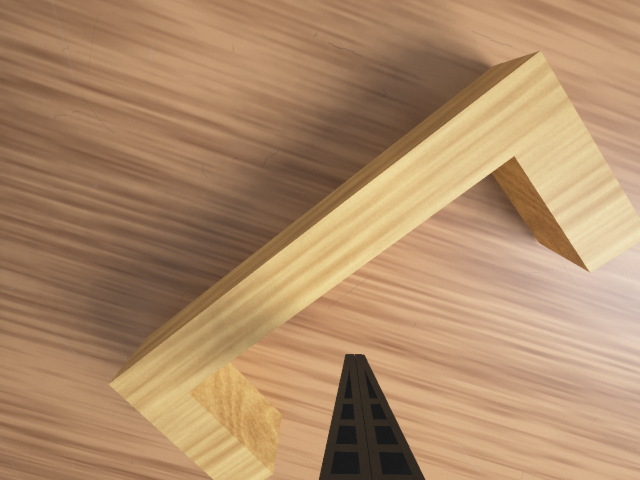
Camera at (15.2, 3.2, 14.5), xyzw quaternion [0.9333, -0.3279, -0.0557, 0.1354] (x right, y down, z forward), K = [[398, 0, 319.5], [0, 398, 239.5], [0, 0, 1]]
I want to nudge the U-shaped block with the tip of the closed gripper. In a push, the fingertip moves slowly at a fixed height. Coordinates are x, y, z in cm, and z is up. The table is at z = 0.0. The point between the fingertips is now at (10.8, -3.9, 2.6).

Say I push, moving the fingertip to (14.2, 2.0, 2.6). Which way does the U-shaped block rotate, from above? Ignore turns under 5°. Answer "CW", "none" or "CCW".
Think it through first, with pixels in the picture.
The push goes from (354, 369) to (325, 174).
In the picture, it goes mostly up.
The center of mass is at (337, 271). Projected to the push's height, it's at (337, 283).
The push's line passes through the center of mass.
Pushing up, through the center of mass, slides it with almost no turn.
Answer: none

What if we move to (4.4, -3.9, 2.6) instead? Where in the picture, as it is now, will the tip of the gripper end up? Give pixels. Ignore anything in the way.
(220, 459)
